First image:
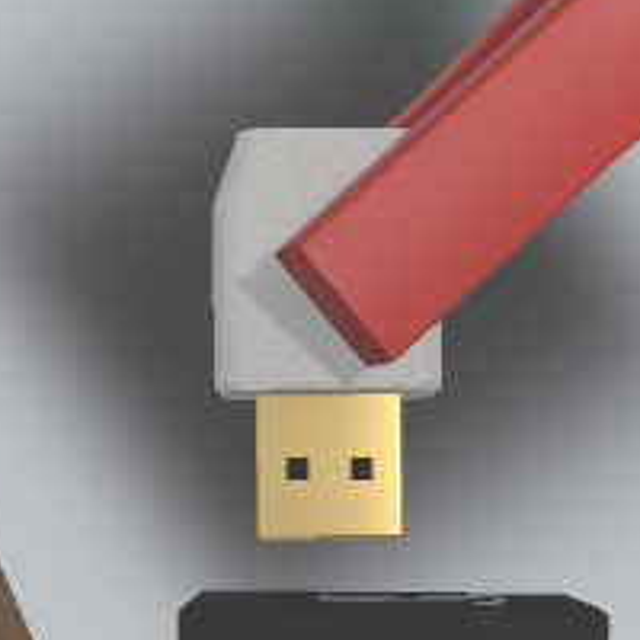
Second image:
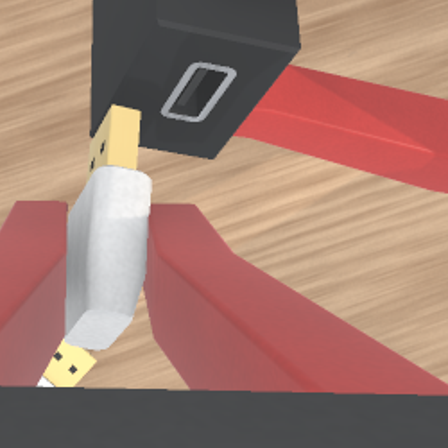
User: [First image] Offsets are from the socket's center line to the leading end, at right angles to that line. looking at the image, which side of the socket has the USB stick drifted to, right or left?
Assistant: left
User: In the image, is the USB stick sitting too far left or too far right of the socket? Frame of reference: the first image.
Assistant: Left
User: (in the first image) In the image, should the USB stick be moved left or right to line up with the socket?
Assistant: Right
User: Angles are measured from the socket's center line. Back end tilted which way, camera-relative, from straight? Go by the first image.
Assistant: Away from the camera.
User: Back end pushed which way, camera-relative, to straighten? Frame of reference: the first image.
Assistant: Toward the camera.
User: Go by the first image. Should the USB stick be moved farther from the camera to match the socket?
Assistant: No
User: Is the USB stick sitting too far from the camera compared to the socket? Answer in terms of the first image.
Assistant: Yes
